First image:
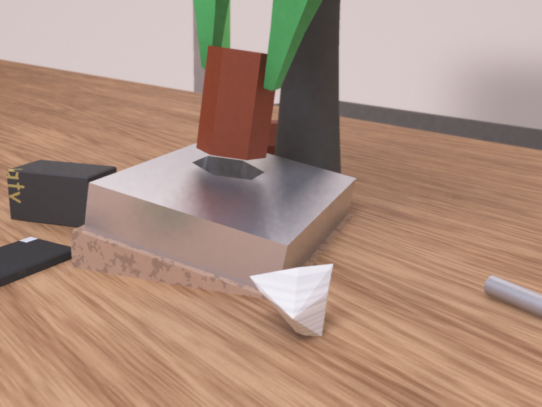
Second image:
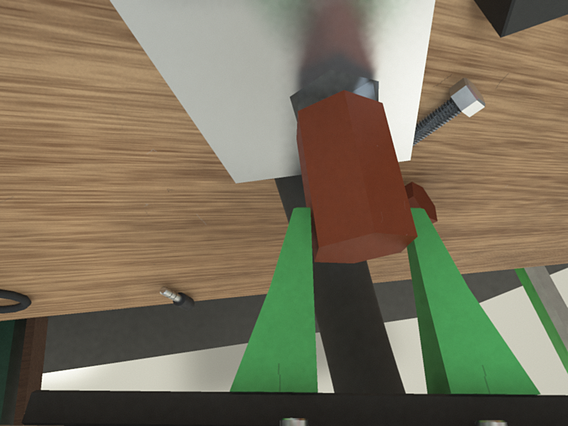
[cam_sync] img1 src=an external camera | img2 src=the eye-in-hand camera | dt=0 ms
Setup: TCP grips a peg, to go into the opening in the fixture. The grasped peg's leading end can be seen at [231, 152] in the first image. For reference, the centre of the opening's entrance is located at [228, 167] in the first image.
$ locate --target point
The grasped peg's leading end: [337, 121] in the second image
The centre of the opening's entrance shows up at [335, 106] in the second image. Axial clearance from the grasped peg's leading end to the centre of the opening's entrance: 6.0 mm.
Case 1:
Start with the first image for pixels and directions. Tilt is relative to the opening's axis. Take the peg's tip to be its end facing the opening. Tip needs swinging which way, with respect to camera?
Away from the camera.
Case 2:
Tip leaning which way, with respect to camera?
Toward the camera.
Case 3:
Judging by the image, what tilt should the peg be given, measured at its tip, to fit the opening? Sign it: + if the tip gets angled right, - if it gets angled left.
-3°
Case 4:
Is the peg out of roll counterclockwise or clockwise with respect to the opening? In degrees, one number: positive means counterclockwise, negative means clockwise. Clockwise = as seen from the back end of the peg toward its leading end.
-12
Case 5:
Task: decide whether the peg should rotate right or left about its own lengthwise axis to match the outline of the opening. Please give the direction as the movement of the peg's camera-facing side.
Right
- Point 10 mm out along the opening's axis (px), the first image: [233, 142]
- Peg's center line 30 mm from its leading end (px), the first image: [241, 75]
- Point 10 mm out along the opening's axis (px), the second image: [338, 133]
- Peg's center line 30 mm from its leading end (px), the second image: [356, 216]
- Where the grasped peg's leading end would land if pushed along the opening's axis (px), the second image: [335, 106]
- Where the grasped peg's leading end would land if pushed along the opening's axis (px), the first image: [228, 167]
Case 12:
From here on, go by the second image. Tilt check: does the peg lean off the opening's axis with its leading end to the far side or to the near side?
Near side
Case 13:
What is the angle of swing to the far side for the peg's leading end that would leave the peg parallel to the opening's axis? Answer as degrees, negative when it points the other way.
4
